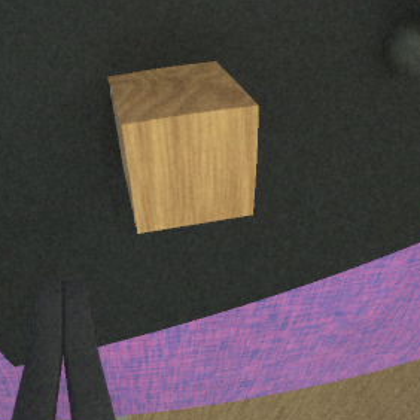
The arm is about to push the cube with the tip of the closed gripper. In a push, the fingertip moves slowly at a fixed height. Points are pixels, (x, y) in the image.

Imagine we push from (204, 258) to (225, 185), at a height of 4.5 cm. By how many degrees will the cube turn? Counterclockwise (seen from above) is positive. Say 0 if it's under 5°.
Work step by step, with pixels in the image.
In the image, it goes mostly up.
The center of mass is at (180, 142). Projected to the push's height, it's at (187, 157).
The push's line passes right of the center of mass.
Pushing up, right of the center of mass, turns it counterclockwise.
Answer: 14
